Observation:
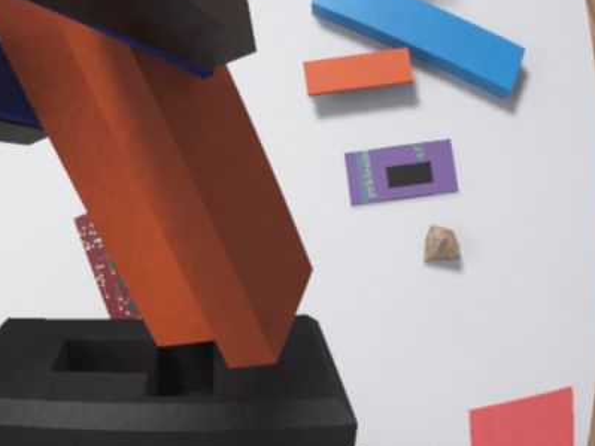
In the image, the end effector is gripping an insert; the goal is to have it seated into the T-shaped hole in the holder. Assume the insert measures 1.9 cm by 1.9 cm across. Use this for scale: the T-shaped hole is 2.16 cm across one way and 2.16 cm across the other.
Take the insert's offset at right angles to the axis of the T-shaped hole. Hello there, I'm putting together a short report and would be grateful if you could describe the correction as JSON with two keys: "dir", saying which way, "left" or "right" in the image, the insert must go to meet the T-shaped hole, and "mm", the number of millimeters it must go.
{"dir": "left", "mm": 12.7}
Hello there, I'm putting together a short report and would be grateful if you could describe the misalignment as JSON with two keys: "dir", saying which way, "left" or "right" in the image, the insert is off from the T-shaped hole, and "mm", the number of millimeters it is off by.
{"dir": "right", "mm": 12.7}
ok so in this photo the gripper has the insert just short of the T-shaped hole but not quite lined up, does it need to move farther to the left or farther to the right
farther to the left
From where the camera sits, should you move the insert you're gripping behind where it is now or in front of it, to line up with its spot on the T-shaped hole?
Behind
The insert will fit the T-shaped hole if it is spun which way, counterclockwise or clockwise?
counterclockwise
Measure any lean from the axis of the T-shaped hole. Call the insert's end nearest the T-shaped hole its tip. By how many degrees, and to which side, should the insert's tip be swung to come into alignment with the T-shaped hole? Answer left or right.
22.2 degrees, left
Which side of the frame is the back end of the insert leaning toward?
Left
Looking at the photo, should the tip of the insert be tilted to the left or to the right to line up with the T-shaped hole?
To the left.
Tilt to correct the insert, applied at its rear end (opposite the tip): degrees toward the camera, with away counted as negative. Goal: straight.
-4.6°
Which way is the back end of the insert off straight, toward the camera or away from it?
Toward the camera, by 4.6°.
